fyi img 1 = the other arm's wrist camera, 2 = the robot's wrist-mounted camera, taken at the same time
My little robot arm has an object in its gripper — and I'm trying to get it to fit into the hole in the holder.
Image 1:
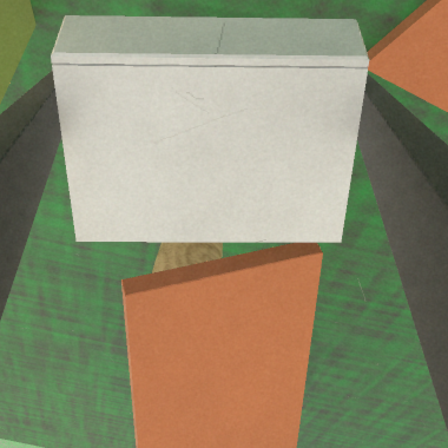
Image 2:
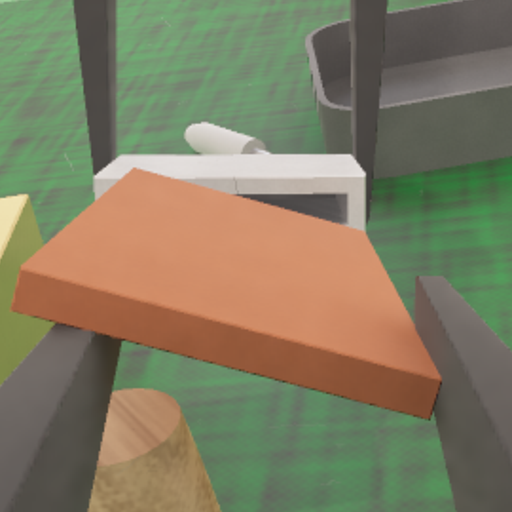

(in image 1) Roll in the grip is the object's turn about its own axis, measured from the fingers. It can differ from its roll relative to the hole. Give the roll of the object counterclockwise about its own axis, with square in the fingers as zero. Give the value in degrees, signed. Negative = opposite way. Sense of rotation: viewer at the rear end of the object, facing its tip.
-16
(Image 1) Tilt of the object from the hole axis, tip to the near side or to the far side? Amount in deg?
0°
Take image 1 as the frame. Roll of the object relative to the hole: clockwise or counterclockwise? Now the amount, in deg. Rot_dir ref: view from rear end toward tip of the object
16° clockwise
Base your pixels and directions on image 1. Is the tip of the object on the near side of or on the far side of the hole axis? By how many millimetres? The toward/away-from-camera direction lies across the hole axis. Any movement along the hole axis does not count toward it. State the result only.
1 mm to the near side
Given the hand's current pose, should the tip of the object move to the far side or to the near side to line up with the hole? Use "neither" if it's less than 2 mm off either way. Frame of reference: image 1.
neither
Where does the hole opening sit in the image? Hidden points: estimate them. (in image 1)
(209, 219)
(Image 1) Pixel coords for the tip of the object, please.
(224, 265)
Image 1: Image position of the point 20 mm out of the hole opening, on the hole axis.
(209, 288)
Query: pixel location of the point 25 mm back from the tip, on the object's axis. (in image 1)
(222, 343)
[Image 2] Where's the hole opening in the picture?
(231, 210)
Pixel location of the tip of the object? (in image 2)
(247, 211)
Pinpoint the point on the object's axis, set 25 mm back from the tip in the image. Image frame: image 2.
(244, 233)
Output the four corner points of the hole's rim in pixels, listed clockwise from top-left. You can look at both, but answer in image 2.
(112, 195), (347, 193), (347, 225), (114, 227)
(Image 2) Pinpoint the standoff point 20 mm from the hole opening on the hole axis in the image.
(227, 227)
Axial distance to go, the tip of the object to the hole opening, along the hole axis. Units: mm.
11 mm
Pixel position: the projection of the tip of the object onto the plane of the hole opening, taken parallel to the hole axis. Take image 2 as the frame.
(248, 202)
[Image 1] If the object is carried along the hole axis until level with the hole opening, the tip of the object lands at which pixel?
(225, 224)
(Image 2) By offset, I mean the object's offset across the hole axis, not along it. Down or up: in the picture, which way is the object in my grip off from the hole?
up
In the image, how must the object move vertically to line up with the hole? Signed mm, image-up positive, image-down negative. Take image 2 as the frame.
-1 mm
